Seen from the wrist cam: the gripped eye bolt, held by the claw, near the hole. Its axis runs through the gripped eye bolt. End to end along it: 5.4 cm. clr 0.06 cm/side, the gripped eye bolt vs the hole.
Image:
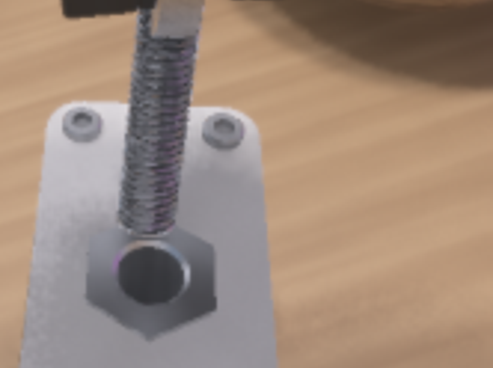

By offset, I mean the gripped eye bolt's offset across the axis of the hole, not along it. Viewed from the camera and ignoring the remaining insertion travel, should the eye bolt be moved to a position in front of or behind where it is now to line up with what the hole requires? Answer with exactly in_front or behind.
in_front
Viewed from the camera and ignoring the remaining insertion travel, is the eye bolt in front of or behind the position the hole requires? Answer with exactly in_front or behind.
behind
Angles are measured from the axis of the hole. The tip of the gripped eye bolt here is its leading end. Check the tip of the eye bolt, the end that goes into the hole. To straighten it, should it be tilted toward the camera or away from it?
Away from it
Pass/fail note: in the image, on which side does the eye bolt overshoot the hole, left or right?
Left
